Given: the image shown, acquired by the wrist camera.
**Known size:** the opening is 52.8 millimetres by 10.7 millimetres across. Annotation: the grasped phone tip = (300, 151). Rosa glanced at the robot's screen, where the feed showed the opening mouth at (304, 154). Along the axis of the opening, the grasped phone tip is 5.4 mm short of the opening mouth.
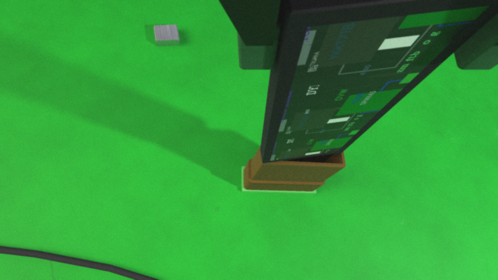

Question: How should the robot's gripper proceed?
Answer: Swing the grasped phone's top 11° right and 6° up in the image, pivoting on its tip. Twist it 7° clockwise, as seen from its top. Shift the grasped phone 4.6 mm right. Then guide it straight in.
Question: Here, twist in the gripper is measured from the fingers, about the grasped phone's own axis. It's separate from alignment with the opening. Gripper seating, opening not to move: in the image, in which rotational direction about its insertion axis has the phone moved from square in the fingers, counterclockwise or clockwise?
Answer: Counterclockwise
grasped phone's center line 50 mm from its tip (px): (318, 122)
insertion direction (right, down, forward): [-0.19, 0.40, 0.90]
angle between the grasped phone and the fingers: 0°
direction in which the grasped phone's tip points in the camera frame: [0.00, 0.31, 0.95]
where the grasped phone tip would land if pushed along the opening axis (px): (298, 154)
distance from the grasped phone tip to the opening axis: 4.6 mm
